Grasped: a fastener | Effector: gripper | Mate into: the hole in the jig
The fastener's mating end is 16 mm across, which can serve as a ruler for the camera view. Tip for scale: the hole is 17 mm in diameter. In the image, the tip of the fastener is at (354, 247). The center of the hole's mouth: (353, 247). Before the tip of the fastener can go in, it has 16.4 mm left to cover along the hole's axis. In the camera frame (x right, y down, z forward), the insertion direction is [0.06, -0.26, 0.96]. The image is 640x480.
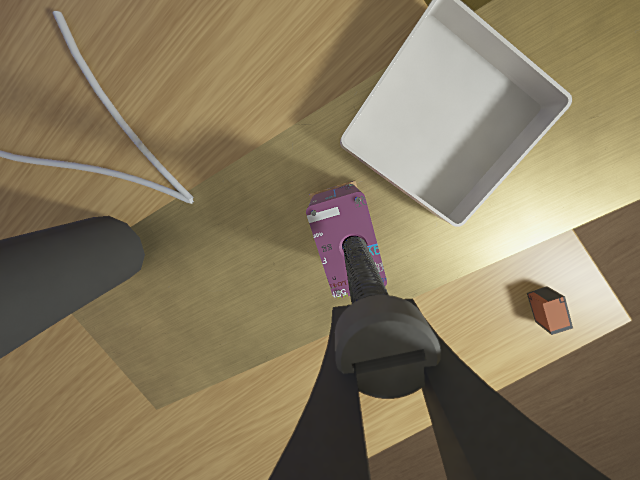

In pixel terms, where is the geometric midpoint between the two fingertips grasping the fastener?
(372, 307)
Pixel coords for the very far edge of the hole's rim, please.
(356, 257)
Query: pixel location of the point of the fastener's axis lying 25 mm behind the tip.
(358, 261)
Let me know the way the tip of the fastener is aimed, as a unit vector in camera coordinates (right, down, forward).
[0.06, -0.26, 0.96]
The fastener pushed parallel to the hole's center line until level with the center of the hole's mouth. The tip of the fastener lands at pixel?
(352, 239)
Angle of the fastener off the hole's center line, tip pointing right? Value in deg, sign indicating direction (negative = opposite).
0
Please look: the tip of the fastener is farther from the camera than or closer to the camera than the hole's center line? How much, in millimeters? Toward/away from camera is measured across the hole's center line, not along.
6 mm closer
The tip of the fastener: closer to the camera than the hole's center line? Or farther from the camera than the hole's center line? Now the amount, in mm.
6 mm closer
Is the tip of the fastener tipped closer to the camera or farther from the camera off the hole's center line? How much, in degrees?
0°
